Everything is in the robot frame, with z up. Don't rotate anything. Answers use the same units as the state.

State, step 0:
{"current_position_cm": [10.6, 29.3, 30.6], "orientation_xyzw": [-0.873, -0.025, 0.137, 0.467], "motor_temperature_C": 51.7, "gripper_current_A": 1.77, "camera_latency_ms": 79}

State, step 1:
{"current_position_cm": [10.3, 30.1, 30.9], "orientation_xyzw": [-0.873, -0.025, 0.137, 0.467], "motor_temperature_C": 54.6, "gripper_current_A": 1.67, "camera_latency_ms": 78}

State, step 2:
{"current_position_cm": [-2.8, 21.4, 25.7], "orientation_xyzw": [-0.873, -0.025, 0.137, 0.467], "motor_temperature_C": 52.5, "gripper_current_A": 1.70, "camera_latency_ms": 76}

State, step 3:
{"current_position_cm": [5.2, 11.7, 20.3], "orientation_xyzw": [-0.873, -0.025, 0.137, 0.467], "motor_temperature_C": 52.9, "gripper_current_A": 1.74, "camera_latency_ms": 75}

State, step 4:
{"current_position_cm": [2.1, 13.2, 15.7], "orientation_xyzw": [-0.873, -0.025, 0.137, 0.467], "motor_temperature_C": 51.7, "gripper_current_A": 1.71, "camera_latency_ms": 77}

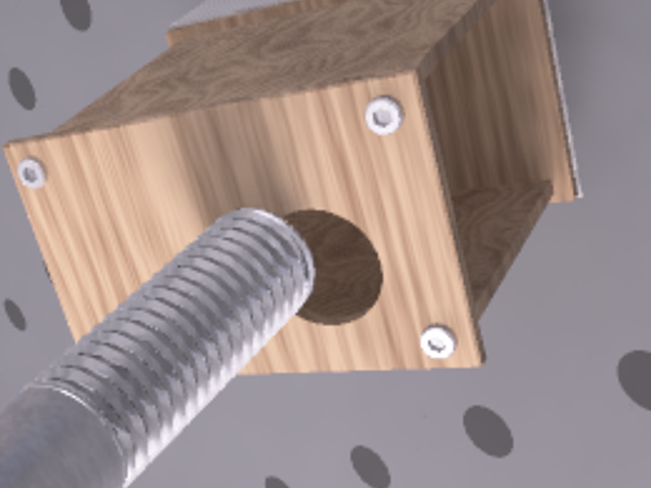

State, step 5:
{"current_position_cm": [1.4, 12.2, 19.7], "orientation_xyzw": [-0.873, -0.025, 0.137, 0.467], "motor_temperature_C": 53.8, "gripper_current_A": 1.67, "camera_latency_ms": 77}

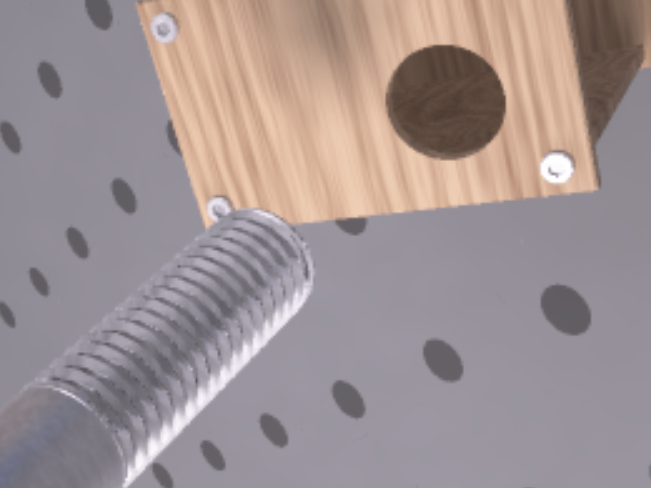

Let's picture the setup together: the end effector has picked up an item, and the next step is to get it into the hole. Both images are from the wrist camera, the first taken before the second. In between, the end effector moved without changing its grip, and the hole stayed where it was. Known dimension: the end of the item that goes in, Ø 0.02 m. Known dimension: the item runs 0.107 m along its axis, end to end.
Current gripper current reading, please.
1.67 A
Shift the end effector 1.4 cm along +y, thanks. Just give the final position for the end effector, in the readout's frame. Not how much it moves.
[1.4, 13.6, 19.7]
